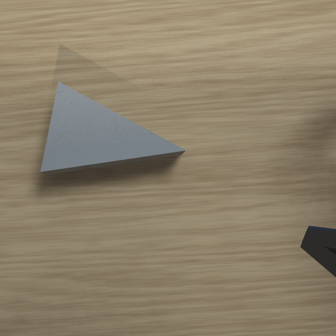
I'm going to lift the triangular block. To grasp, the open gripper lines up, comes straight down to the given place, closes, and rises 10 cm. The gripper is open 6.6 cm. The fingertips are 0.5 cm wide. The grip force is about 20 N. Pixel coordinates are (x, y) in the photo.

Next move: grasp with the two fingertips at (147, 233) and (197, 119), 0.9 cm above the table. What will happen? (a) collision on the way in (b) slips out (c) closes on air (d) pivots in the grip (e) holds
e
